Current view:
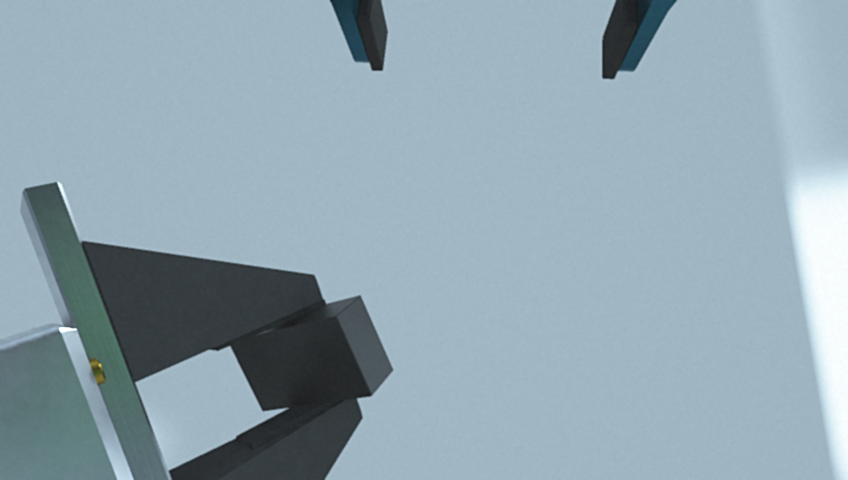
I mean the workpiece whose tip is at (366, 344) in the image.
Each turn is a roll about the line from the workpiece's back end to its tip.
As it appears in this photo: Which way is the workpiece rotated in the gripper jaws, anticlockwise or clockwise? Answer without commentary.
anticlockwise
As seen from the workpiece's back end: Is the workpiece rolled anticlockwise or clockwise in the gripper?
clockwise
